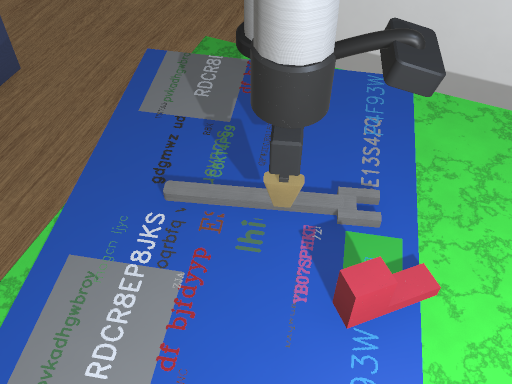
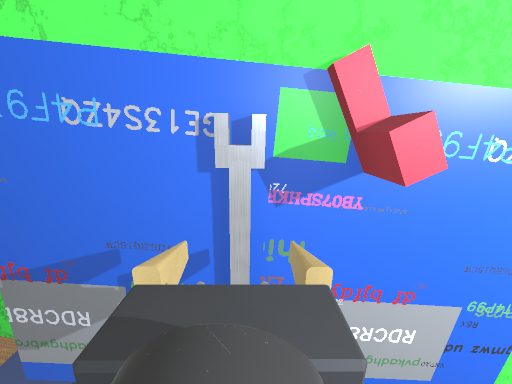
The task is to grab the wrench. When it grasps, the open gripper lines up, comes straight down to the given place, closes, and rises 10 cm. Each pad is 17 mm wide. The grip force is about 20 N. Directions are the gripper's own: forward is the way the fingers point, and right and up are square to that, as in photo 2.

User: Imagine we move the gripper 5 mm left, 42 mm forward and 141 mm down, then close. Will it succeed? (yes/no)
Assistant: no
